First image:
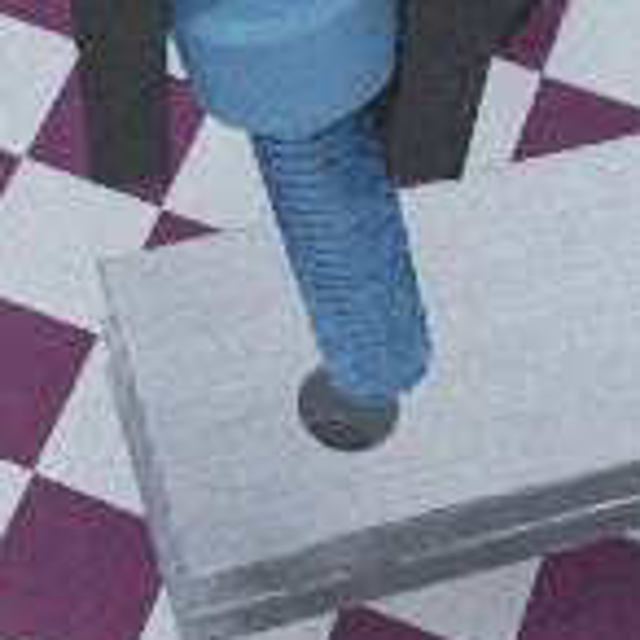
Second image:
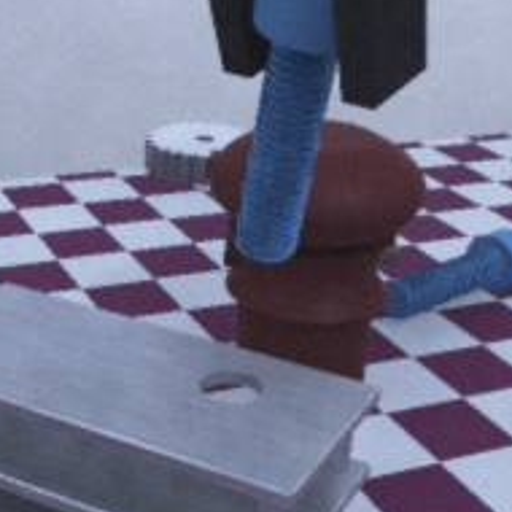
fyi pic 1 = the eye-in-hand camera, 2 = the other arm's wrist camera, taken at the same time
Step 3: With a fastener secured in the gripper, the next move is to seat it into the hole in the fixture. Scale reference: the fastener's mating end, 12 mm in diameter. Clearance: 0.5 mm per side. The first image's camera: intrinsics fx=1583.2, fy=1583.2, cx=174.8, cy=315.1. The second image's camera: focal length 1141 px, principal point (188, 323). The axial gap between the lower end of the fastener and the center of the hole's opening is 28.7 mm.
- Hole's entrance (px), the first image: (348, 404)
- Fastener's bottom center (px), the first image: (378, 358)
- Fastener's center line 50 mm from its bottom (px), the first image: (286, 22)
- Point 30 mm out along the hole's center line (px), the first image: (378, 296)
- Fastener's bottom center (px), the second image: (264, 243)
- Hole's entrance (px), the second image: (231, 386)
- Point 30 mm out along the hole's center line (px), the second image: (241, 245)
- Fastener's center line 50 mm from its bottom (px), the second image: (313, 5)
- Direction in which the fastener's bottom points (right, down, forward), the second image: [-0.11, 0.72, 0.69]
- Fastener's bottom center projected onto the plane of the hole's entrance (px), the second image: (254, 375)
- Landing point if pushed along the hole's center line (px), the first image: (349, 454)
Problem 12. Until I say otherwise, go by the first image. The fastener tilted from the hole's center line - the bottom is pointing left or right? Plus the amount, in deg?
Right, 17.5°
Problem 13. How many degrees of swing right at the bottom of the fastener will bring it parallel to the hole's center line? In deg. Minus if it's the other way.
-17.5
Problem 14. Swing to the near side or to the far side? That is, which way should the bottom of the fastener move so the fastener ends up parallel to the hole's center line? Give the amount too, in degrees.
Far side, 5.2°
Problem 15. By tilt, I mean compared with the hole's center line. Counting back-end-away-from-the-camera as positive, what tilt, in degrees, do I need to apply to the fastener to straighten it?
-5.2 degrees
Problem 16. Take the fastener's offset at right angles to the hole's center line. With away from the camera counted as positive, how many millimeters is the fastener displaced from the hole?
-6.5 mm
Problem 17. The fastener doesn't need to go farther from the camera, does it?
Yes, it does.
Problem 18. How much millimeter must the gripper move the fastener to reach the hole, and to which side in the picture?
1.9 mm to the left
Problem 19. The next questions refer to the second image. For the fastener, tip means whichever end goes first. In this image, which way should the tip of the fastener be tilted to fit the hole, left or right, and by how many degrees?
Right, 5.3 degrees
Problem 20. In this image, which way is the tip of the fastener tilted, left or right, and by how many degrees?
Left, 5.3 degrees
